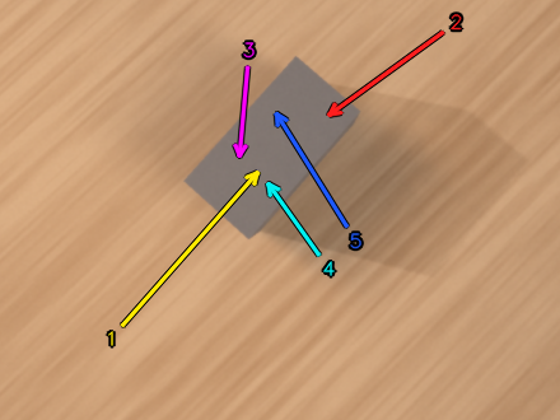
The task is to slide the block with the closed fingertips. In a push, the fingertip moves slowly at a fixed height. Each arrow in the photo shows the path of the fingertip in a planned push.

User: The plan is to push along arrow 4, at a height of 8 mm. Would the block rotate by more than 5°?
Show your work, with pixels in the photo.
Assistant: The push goes from [318, 254] to [268, 184].
In the photo, it goes mostly up.
The center of mass is at [276, 149].
The push's line passes left of the center of mass.
Pushing up, left of the center of mass, turns it clockwise.
Answer: Yes.
